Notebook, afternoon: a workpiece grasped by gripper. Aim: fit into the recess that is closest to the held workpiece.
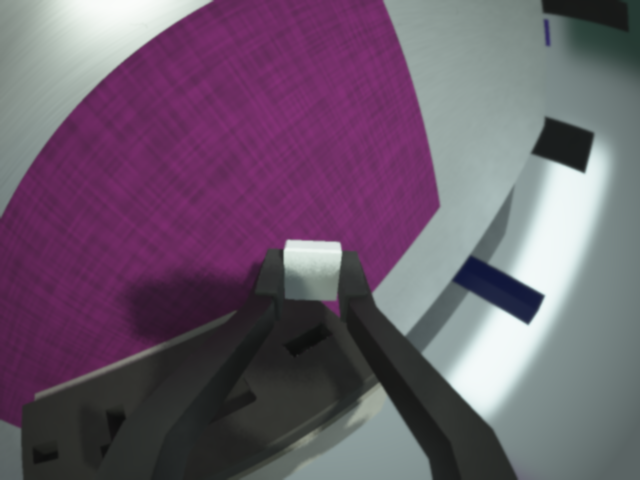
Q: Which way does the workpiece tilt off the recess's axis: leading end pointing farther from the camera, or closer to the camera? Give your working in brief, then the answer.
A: If it were straight, the workpiece would be seen about 47° from end-on
It's seen about 50° from end-on
Its back end leans 50 - 47 = 3° farther from the camera, so its leading end points closer to the camera
Answer: Closer
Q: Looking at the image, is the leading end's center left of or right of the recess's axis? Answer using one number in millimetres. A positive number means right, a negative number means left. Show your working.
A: Leading end at (310, 295), recess at (308, 338)
Gap along the axis ≈ 18.5 mm
Pushed straight in, it lands at (312, 326)
Its miss has a component of 5.2 px right
Scale that way ≈ 2.39 px/mm
Offset = 5.2 / 2.39 = 2.2 mm
Answer: 2.2
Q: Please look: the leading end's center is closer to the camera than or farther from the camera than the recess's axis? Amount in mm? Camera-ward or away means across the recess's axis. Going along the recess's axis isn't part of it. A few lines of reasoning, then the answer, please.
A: Leading end at (310, 295), recess at (308, 338)
Gap along the axis ≈ 18.5 mm
Pushed straight in, it lands at (312, 326)
Its miss has a component of 12.1 px farther from the camera
Scale that way ≈ 1.81 px/mm
Offset = 12.1 / 1.81 = 6.7 mm
Answer: Farther, 6.7 mm
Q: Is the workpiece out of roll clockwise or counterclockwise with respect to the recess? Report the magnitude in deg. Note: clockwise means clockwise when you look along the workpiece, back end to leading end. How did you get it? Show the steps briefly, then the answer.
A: Across its leading end, its midline runs from (287, 294) to (333, 295)
Matched to the recess, that would run from (291, 303) to (328, 287)
So it's rolled about 37° clockwise
Answer: Clockwise, 37°
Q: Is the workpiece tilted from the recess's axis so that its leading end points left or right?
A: Left
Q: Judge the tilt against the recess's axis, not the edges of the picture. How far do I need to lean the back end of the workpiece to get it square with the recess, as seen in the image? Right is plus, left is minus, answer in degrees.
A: -5°
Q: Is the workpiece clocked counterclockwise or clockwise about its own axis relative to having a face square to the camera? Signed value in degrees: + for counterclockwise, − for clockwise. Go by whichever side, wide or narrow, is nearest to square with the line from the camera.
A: 1
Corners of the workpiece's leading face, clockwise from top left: (288, 289), (333, 291), (334, 300), (286, 298)
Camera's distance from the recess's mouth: 11.3 cm
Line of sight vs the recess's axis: 38°
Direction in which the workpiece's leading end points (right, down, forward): [-0.05, 0.88, 0.47]
